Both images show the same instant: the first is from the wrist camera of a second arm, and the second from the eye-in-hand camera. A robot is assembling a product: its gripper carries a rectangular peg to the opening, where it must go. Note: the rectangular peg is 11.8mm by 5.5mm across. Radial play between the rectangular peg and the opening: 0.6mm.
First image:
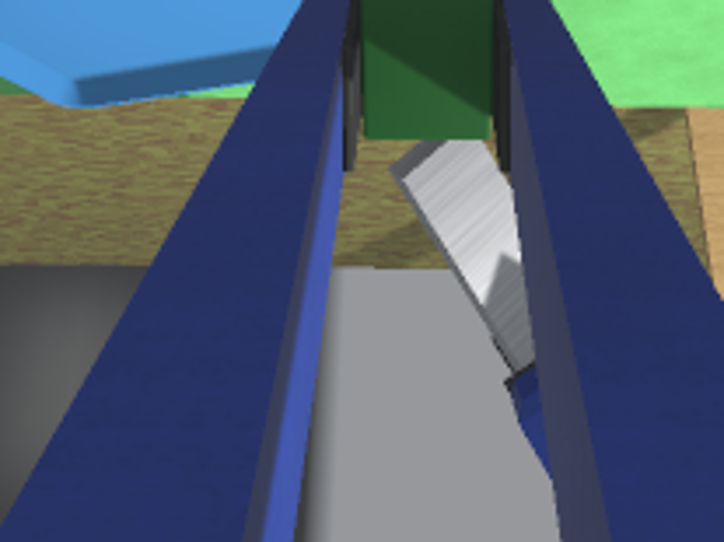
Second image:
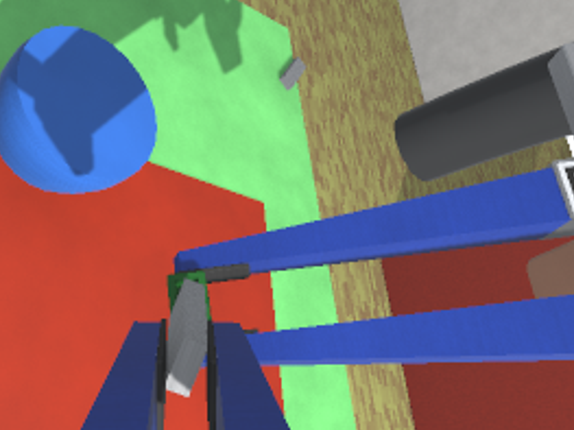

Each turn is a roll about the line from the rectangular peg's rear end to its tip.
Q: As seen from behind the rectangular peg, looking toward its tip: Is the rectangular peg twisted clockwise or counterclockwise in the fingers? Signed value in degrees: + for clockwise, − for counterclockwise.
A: 20
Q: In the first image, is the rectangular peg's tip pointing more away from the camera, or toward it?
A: Toward
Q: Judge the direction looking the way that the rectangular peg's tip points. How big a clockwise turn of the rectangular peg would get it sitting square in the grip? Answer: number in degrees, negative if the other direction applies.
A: -20
